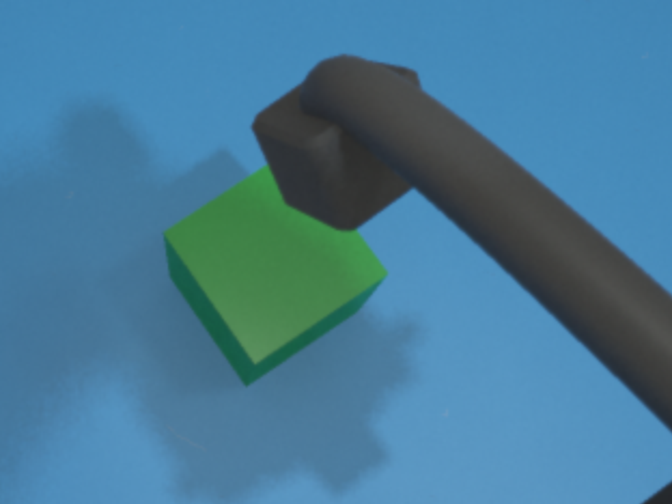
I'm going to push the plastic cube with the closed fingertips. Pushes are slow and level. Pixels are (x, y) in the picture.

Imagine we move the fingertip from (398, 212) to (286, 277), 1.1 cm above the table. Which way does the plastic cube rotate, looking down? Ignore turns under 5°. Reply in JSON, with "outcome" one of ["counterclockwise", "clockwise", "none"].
{"outcome": "none"}
